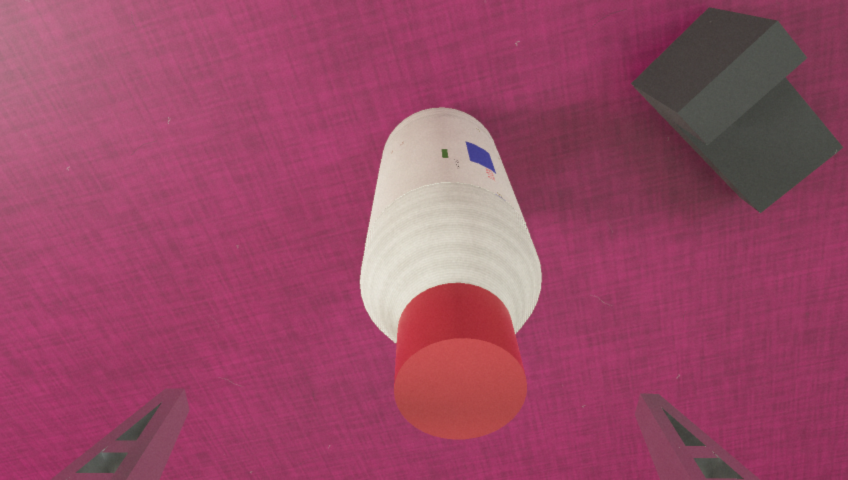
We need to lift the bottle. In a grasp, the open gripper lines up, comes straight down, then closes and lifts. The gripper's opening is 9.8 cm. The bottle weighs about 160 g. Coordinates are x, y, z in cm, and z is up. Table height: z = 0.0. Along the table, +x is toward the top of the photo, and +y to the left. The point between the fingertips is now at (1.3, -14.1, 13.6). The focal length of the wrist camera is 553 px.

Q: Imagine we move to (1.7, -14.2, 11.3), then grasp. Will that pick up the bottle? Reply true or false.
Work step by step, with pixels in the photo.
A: Open fingertips: (222, 318) and (612, 323)
Their height above the table: 11.3 cm
Way in: clear.
The fingers overlap it by 2.6 cm from their tips.
Width at the pads: 3.3 cm
Once gripped, the pads press on it about 15° from head-on.
Weight: about 160 g
Center of mass: (445, 225), 0.0 cm horizontally from the middle of where it's gripped
The pads can hold that.
Answer: true
